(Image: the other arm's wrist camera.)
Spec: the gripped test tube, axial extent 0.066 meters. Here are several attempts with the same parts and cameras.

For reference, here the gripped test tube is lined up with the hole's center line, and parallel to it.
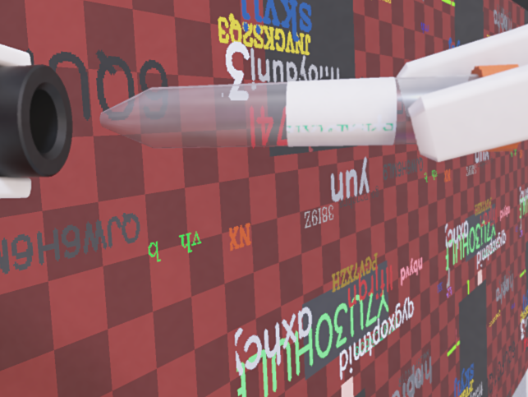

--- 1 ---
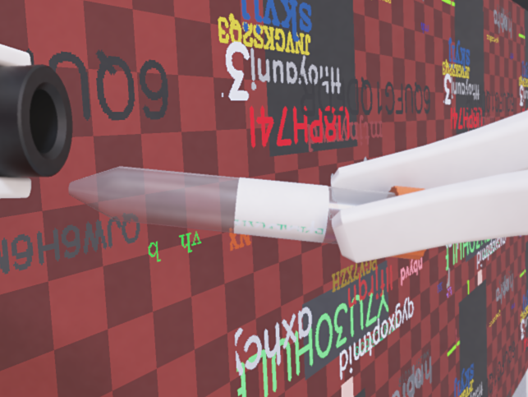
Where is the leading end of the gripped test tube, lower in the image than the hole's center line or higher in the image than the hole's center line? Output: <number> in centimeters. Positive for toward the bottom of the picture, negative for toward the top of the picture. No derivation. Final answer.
1.3
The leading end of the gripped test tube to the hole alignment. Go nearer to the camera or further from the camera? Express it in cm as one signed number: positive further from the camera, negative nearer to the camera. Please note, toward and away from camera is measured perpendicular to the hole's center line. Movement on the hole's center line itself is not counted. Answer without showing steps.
-0.7

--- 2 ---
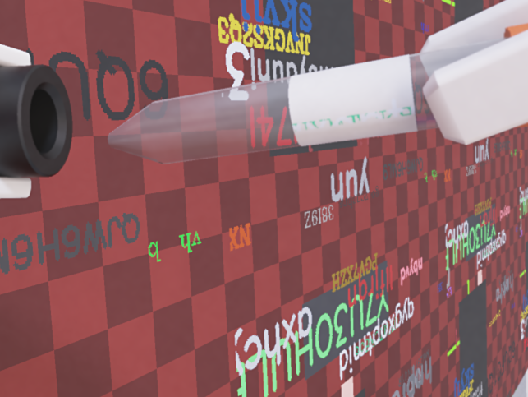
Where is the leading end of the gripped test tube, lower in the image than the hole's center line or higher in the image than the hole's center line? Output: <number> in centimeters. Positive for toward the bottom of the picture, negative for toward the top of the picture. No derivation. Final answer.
0.4
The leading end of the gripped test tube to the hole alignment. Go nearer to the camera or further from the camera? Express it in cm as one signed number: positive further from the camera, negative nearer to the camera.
0.3

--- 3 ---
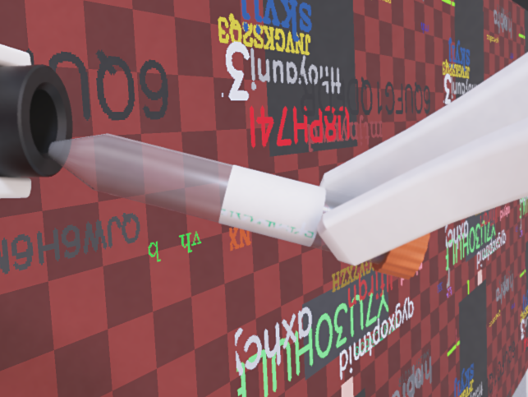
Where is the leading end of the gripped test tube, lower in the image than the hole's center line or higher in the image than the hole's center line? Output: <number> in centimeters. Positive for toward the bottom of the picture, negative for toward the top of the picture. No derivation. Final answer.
0.5
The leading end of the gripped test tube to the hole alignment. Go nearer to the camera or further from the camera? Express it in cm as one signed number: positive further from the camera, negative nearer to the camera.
0.1

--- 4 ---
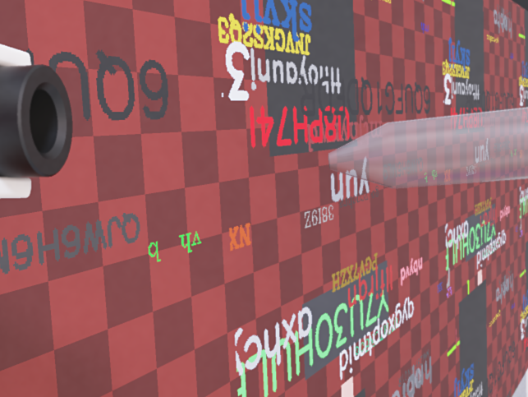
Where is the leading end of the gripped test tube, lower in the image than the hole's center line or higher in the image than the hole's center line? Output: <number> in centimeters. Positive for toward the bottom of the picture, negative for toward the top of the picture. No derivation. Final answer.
0.8

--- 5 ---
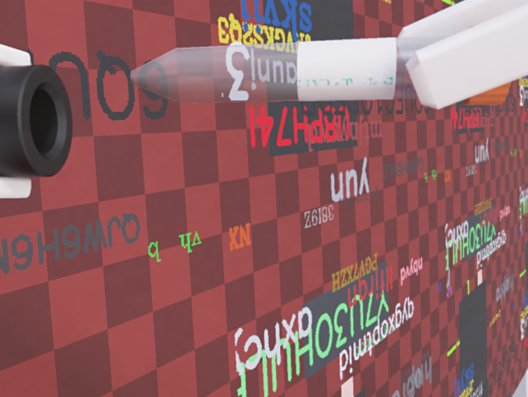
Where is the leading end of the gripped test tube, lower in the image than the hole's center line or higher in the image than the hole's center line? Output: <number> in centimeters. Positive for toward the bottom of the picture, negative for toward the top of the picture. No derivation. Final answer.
-0.8
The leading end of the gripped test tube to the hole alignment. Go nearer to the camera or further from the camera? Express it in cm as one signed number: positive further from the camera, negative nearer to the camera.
-1.3

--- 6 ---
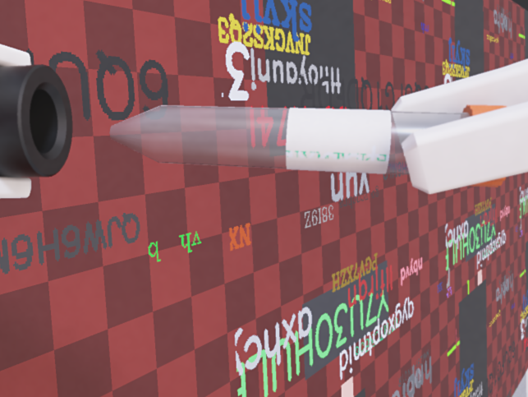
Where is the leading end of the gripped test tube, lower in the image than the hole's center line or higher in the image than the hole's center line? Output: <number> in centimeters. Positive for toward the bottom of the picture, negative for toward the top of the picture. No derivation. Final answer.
0.2
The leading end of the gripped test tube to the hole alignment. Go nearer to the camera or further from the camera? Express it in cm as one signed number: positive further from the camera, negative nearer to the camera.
-0.5

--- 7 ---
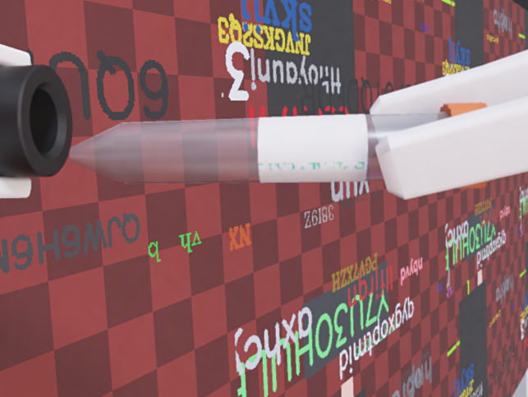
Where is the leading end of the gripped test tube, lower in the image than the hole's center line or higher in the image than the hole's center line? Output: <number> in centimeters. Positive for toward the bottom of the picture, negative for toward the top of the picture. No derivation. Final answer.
0.6
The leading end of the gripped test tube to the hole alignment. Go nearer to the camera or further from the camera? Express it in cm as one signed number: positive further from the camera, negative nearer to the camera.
0.4
